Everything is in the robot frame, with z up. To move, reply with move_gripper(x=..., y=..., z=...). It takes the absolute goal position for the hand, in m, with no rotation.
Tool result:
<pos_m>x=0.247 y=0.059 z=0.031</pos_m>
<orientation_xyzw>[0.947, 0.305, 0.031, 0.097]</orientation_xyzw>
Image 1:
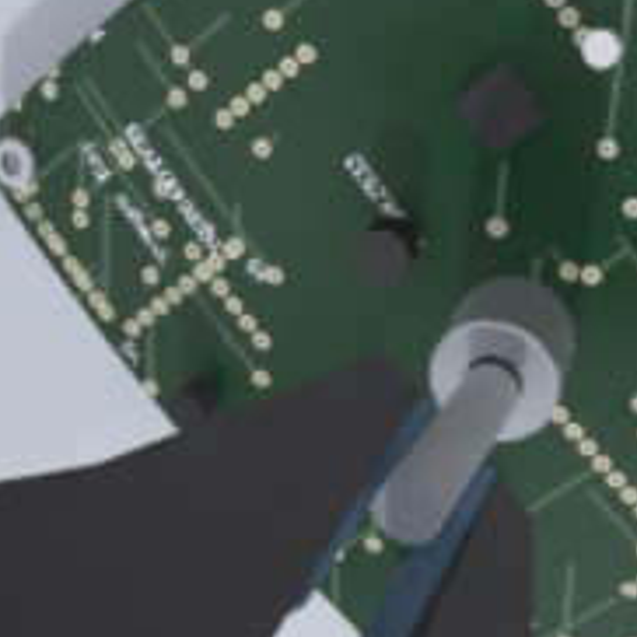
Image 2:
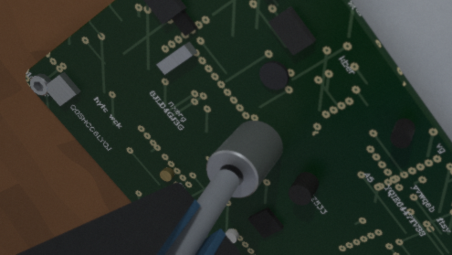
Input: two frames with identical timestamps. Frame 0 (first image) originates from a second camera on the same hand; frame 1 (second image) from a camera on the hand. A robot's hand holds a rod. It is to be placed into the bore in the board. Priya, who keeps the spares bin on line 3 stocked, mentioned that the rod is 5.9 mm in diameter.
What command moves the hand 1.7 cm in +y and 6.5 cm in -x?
move_gripper(x=0.182, y=0.076, z=0.031)
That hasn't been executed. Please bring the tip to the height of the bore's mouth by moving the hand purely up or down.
move_gripper(x=0.247, y=0.059, z=0.029)
